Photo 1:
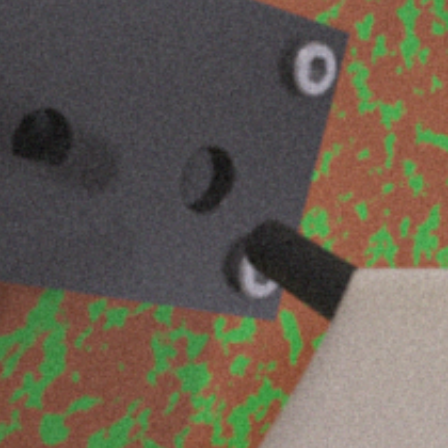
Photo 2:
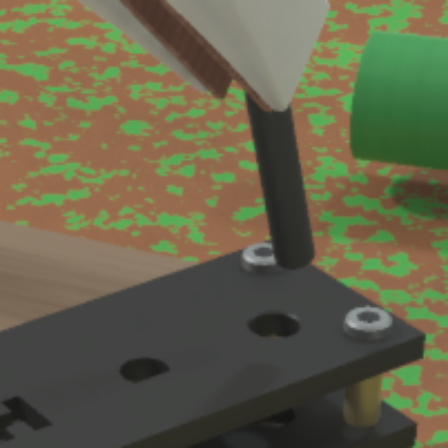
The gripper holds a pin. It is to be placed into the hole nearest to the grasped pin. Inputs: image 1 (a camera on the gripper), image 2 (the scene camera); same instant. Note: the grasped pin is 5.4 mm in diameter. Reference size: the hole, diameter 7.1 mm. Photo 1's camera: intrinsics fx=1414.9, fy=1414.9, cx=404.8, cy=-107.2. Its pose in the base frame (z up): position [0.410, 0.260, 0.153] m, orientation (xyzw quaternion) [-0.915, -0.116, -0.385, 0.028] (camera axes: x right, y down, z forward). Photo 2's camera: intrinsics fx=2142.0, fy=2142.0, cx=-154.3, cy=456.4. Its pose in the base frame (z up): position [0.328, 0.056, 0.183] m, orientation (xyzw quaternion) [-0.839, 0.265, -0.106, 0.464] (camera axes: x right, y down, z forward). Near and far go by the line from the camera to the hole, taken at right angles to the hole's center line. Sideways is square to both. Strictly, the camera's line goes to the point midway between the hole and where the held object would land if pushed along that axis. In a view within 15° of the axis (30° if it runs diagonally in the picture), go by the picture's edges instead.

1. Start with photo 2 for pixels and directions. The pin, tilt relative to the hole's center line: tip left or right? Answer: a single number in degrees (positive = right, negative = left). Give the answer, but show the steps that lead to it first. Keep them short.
Tip at [295, 258]
20 mm back along its center line: [275, 144]
If it were straight, that would be at [302, 122]
The difference has a component of 26.0 px left
At about 7.92 px/mm, that's 26.0 / 7.92 = 3.3 mm
Its back end leans asin(3.3 / 20) = 9° that way, so its tip points right
=> 9

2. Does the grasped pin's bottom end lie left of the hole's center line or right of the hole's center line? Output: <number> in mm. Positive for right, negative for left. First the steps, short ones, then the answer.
Tip at [295, 258], hole at [274, 324]
Gap along the axis ≈ 12.5 mm
Pushed straight in, it lands at [291, 339]
Its miss has a component of 17.4 px right
Scale that way ≈ 7.36 px/mm
Offset = 17.4 / 7.36 = 2.4 mm
=> 2.4

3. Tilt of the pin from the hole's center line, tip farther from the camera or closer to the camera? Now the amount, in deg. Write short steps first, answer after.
If it were straight, the pin would be seen about 62° from end-on
It's seen about 48° from end-on
Its back end leans 62 - 48 = 14° closer to the camera, so its tip points farther from the camera
=> 14° farther

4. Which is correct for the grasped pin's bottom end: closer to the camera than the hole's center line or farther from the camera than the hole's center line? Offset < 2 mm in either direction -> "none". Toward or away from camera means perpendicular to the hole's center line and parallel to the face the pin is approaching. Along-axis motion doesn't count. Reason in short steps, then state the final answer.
Photo 2: tip at [295, 258], hole at [274, 324]
Photo 1: tip at [266, 244], hole at [208, 180]
Let g be the gap along the axis, d the offset away from photo 2's camera, and s the offset to the right in photo 2
s ≈ 2.4 mm
In photo 2 it looks 8.9 mm out along the axis: 0.87 g + 0.5 d = 8.9
In photo 1 it looks 4.5 mm across the axis (down is positive): -0.8 d + 0.6 s = 4.5
Solving: g = 12.4 mm, d = -3.8 mm
=> Closer
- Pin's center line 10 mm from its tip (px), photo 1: [307, 270]
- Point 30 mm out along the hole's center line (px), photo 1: [403, 237]
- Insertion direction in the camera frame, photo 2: [0.07, 0.83, 0.55]
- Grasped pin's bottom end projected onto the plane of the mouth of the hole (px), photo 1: [192, 220]

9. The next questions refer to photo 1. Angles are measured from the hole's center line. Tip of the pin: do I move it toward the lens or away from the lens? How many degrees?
Toward the lens, 16°

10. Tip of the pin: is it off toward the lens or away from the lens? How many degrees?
Away from the lens, 16°
